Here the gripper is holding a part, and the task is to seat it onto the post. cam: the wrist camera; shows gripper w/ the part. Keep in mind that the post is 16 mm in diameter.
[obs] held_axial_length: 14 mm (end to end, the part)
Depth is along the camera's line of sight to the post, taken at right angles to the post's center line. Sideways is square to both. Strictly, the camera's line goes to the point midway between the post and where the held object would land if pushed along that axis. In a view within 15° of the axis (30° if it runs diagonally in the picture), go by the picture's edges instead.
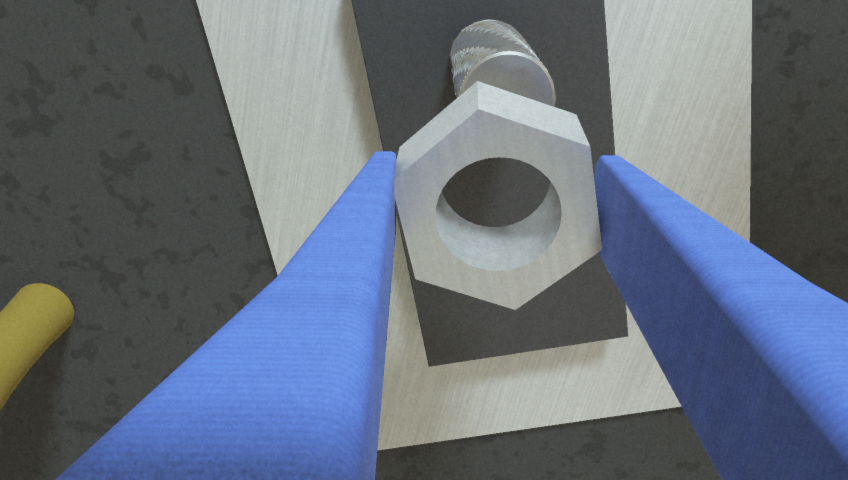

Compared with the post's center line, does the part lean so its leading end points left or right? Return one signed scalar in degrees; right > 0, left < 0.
4

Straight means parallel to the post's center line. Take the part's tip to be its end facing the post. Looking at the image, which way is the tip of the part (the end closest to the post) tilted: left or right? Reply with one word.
right

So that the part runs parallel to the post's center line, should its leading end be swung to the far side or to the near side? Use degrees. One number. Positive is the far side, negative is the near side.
1

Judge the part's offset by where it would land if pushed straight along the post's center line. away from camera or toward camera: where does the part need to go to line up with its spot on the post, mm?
toward camera, 7.0 mm

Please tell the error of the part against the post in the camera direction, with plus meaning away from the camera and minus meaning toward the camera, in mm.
+7.0 mm

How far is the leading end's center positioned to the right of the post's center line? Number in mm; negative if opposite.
-5.5

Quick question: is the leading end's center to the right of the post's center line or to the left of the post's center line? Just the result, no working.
left

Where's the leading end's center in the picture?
(494, 177)

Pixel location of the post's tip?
(507, 100)

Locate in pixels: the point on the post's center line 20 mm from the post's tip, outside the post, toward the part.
(523, 136)

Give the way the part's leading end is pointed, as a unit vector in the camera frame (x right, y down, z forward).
[0.05, -0.45, 0.89]

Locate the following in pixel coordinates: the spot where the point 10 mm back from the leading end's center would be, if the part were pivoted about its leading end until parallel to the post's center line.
(501, 202)

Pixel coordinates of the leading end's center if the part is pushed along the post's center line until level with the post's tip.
(488, 152)
